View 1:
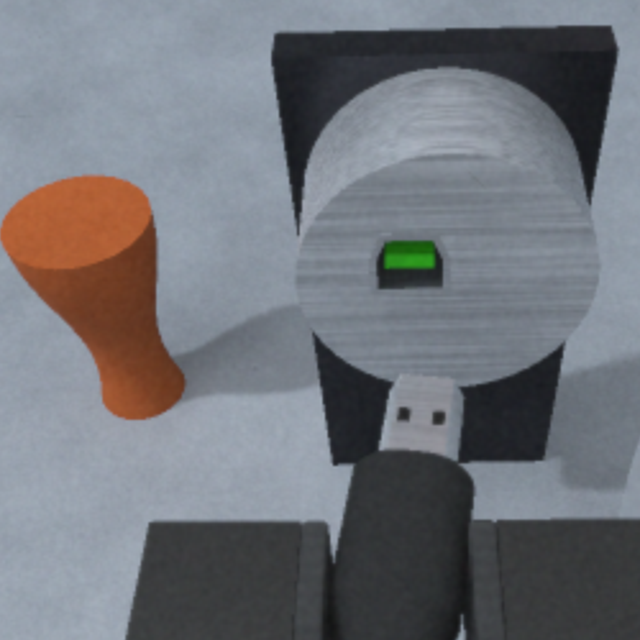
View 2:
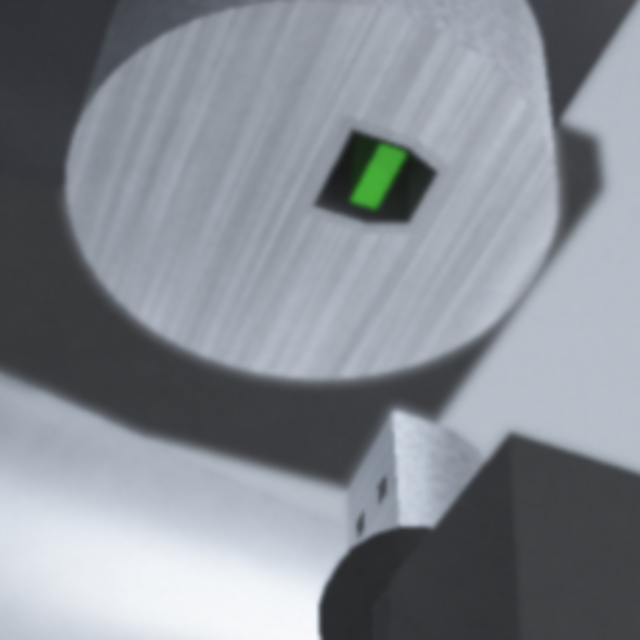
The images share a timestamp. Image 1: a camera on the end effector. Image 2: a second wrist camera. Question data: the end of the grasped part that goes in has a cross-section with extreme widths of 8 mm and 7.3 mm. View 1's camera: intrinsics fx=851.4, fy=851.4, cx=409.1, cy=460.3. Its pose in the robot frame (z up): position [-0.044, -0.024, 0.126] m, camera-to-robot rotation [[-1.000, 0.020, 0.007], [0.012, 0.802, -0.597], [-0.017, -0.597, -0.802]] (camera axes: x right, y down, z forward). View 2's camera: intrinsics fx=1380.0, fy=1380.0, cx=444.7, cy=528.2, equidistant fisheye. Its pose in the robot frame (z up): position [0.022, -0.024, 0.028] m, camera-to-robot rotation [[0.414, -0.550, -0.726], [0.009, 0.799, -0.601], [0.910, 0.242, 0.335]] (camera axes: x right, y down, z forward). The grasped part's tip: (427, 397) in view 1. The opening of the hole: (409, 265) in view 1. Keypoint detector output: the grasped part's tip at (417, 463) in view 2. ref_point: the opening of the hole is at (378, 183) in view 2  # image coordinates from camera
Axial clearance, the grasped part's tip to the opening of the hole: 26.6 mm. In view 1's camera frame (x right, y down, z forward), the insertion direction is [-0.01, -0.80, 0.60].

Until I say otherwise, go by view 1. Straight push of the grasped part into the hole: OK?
Not yet. Tilt the grasped part's back end 8° right, pivoting on its leading end. Move the grasped part 1.7 mm left and 4.3 mm to the far side. Then guide it straight in.
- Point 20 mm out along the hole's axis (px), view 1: (411, 379)
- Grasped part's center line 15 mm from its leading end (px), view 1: (409, 512)
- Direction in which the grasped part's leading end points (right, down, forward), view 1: [0.13, -0.80, 0.59]
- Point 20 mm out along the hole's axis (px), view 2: (370, 361)
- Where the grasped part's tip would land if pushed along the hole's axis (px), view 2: (419, 213)
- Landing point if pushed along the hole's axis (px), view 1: (422, 238)
